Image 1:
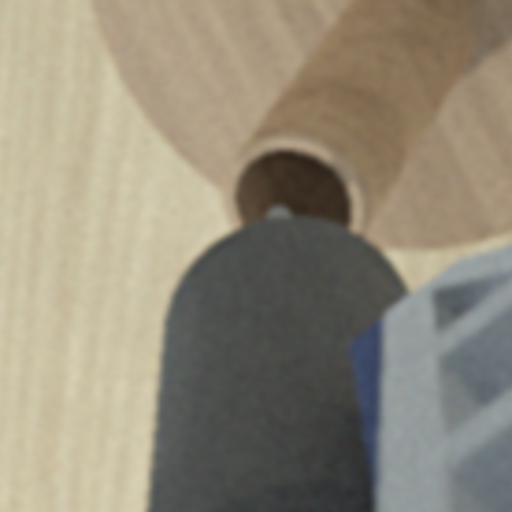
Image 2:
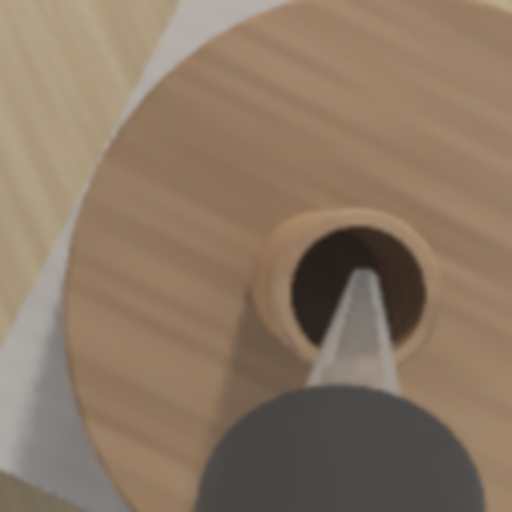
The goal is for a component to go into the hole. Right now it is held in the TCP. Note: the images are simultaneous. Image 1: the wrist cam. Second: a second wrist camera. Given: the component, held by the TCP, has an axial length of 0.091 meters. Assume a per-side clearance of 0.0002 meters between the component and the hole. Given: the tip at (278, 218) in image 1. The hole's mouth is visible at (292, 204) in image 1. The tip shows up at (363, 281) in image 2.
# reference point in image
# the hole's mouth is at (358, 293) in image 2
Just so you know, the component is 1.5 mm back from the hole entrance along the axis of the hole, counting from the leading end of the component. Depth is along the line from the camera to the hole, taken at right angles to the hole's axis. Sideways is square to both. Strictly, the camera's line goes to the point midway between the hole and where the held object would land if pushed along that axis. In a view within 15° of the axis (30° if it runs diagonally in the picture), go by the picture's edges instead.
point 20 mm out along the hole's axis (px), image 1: (218, 314)
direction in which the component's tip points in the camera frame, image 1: [0.10, -0.33, 0.94]
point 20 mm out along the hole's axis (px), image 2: (384, 302)
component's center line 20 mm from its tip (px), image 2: (352, 395)
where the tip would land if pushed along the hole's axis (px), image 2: (362, 280)
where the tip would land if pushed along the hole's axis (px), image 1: (283, 210)

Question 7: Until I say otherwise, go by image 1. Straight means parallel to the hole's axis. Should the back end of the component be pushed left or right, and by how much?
Left, 9°

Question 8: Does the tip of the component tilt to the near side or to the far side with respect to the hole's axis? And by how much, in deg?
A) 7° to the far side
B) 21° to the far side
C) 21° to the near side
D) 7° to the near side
B

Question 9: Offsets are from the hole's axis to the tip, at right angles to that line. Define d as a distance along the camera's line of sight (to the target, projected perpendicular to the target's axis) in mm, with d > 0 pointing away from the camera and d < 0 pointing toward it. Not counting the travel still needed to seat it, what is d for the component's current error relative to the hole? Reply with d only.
1.0

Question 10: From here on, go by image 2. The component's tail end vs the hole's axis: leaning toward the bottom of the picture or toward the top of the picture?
down

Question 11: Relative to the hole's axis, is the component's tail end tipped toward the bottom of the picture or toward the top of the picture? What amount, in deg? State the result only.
22° down
